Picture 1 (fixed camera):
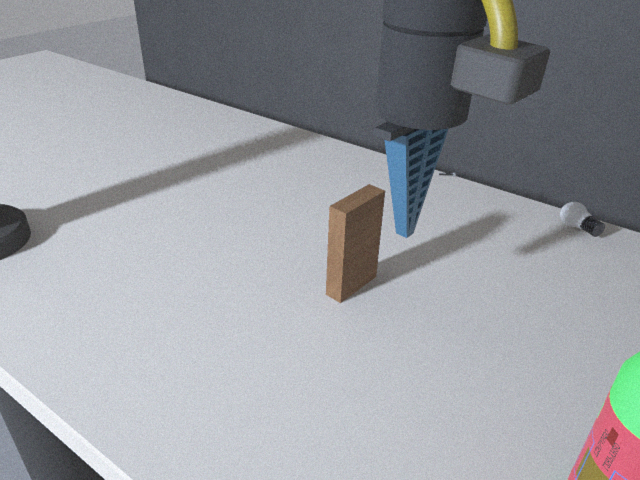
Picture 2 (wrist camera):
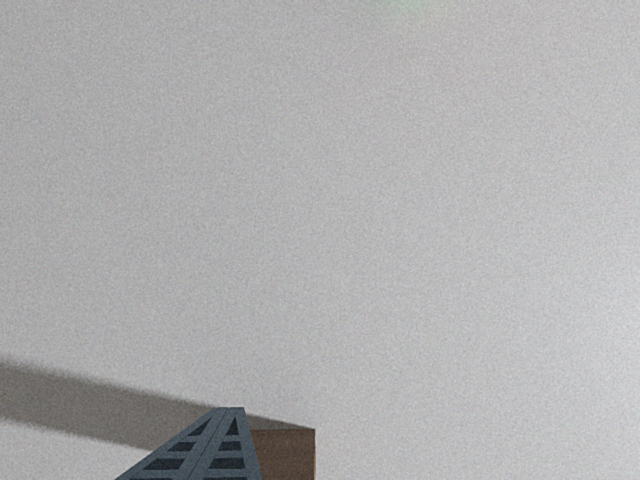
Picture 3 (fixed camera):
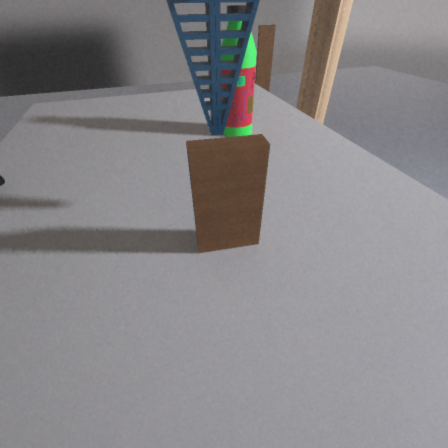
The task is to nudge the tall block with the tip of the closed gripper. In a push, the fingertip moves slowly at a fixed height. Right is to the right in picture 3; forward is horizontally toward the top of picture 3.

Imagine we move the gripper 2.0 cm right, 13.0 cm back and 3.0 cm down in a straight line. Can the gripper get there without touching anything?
No.
